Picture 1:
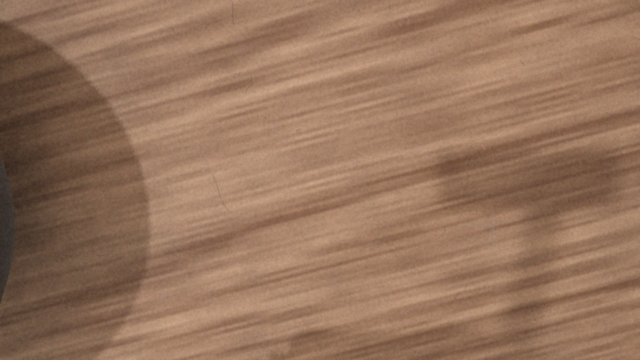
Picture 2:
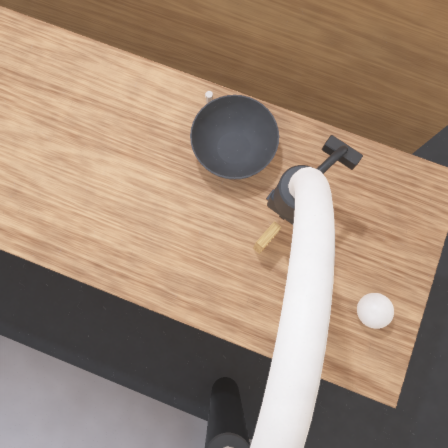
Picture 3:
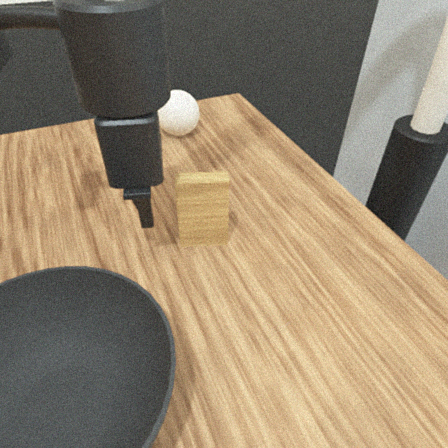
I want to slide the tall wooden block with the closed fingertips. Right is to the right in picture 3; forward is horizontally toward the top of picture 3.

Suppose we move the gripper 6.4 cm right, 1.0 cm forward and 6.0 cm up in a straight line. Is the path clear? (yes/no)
no
